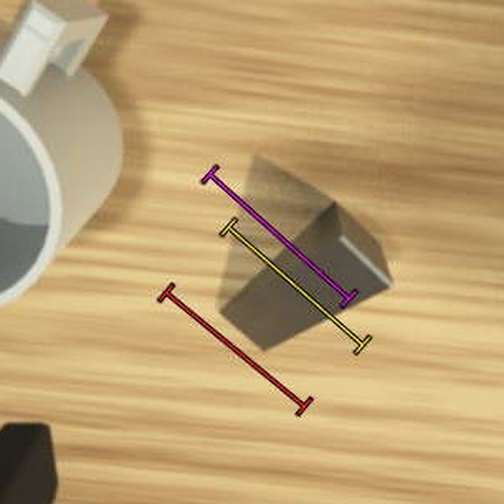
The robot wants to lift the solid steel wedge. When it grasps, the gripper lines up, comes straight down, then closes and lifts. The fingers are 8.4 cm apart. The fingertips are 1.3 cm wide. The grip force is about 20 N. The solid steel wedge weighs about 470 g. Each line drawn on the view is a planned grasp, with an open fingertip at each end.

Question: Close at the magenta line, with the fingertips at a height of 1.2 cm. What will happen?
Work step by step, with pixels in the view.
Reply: Open fingertips: (209, 174) and (348, 298)
Way in: clear.
The fingers overlap it by 2.5 cm from their tips.
Width at the pads: 2.9 cm
Once gripped, the pads press on it head-on.
Weight: about 470 g
Center of mass: (316, 274), 0.1 cm horizontally from the middle of where it's gripped
The pads can hold that.
Answer: It's held firmly, and lifts cleanly.
